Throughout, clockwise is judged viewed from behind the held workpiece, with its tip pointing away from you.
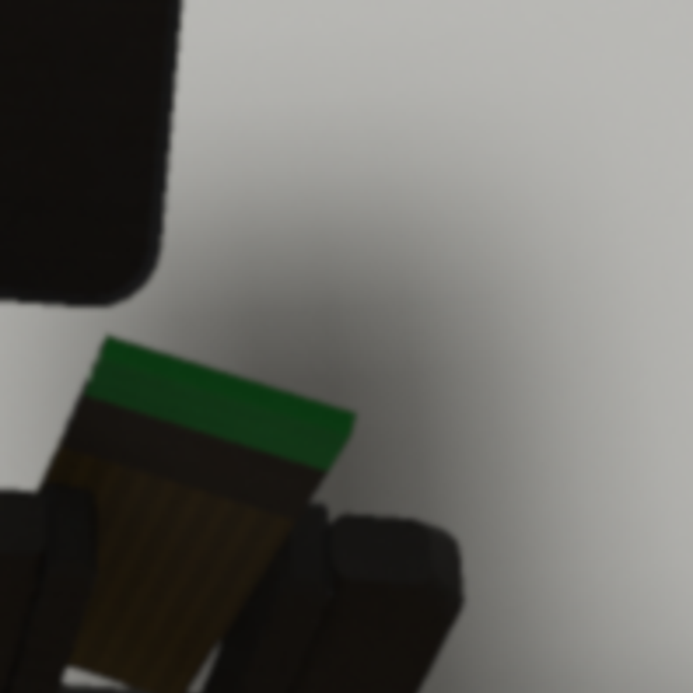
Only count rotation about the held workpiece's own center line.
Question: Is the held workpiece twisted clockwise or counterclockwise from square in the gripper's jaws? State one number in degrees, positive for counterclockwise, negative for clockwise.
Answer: 14
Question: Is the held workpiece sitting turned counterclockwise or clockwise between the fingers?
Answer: Counterclockwise
